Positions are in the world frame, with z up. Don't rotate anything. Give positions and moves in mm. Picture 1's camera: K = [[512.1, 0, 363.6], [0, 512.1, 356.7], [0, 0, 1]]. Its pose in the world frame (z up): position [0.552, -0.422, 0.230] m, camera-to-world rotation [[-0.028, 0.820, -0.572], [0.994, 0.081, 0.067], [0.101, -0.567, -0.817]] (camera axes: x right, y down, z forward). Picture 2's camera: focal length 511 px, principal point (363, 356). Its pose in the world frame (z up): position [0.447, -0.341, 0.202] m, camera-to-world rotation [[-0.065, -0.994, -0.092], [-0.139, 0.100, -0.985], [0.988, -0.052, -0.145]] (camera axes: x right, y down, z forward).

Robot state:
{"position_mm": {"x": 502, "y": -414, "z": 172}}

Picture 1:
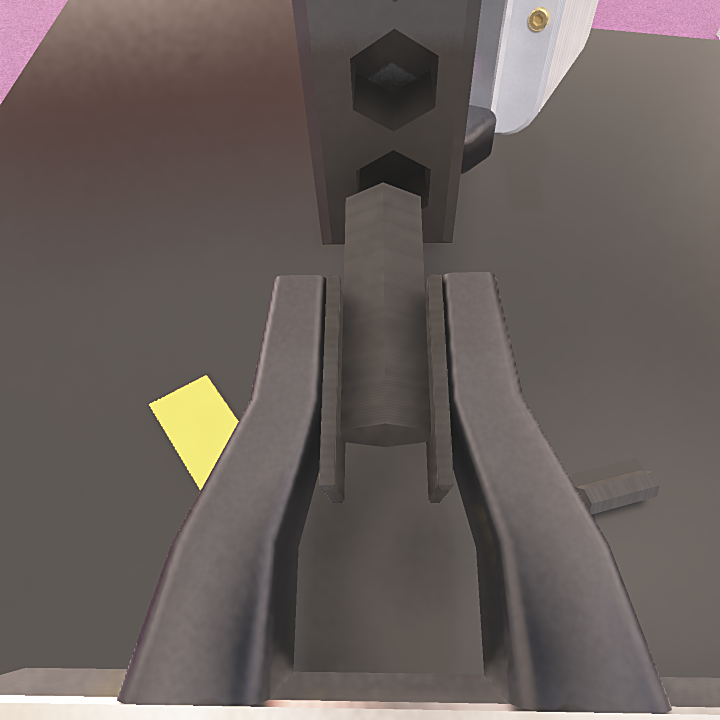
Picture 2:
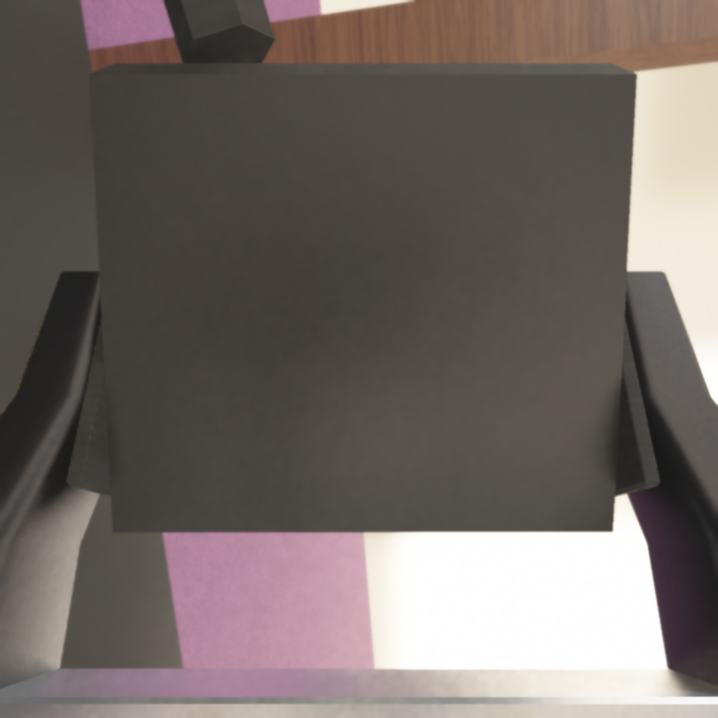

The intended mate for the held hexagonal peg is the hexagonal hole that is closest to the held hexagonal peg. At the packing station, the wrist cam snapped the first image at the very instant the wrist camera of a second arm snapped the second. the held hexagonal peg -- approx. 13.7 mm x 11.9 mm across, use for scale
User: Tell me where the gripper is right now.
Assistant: {"x": 502, "y": -414, "z": 172}

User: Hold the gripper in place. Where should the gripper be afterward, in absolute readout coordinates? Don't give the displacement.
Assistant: {"x": 502, "y": -414, "z": 172}

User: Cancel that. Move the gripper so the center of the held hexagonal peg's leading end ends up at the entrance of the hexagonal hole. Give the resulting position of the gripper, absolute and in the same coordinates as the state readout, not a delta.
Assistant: {"x": 496, "y": -412, "z": 172}
